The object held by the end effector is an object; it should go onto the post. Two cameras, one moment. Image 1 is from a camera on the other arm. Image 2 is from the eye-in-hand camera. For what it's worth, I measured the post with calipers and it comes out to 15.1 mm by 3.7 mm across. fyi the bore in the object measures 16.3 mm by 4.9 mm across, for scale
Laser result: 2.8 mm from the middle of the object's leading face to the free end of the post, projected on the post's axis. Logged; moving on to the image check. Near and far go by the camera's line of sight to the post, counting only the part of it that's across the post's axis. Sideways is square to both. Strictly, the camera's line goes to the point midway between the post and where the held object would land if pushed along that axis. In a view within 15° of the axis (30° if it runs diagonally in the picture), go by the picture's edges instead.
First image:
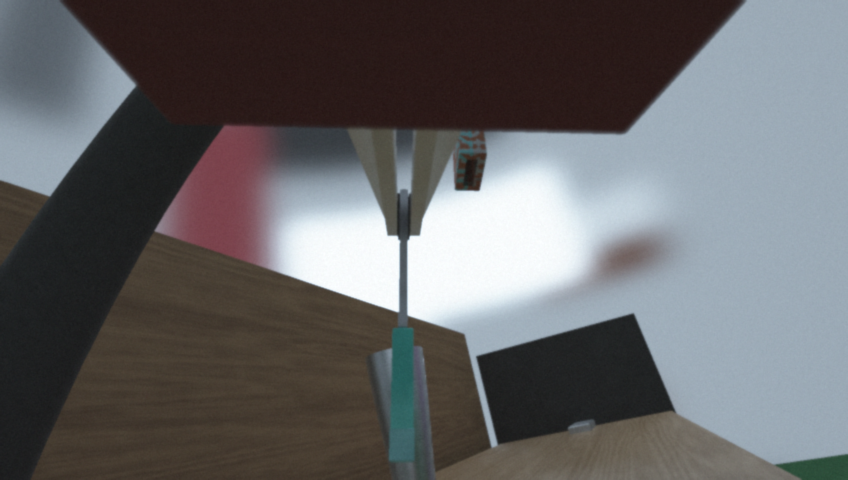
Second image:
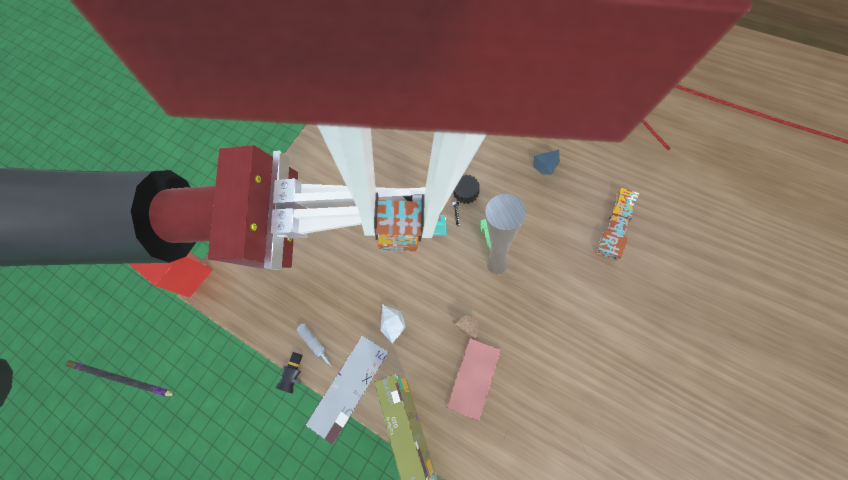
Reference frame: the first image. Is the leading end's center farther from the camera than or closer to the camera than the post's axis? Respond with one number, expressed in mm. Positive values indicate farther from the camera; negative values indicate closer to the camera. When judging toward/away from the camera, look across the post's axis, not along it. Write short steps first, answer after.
The first image: leading end at (470, 173), post at (404, 197)
The second image: leading end at (397, 241), post at (424, 196)
Let g be the gap along the axis, d the offset away from the first image's camera, and s the offset to the right in the first image
s ≈ 30.9 mm
In the first image it looks 11.0 mm out along the axis: 0.84 g - 0.55 d + 0.05 s = 11.0
In the second image it looks -24.6 mm across the axis (right is positive): 0.91 d - 0.41 s = -24.6
Solving: g = 2.7 mm, d = -13.1 mm
Answer: -13.1
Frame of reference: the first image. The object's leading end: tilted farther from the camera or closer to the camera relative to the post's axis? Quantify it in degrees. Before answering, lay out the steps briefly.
Leading end at (470, 173)
20 mm back along its center line: (467, 144)
If it were straight, that would be at (467, 138)
The difference has a component of 4.8 px farther from the camera
At about 1.42 px/mm, that's 4.8 / 1.42 = 3.4 mm
Its tail end leans asin(3.4 / 20) = 10° that way, so its leading end points closer to the camera
Answer: 10° closer
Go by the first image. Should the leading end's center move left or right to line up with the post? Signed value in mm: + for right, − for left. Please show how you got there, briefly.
Leading end at (470, 173), post at (404, 197)
Gap along the axis ≈ 2.8 mm
Pushed straight on, it lands at (470, 178)
Its miss has a component of 67.0 px right
Scale that way ≈ 2.17 px/mm
Offset = 67.0 / 2.17 = 30.9 mm
Answer: -30.9
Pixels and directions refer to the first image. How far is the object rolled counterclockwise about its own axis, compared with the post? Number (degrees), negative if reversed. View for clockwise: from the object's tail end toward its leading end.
-1
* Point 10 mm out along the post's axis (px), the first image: (404, 179)
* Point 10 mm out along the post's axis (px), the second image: (422, 191)
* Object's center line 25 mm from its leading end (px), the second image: (398, 235)
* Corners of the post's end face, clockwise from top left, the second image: (413, 195), (434, 194), (434, 197), (413, 198)
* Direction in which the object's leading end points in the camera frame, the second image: [-0.07, 0.14, 0.99]
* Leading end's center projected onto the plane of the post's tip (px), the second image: (398, 242)
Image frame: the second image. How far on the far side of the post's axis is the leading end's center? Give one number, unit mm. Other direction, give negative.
-18.0
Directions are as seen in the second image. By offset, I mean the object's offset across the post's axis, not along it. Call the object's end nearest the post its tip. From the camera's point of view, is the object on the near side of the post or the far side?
The near side.
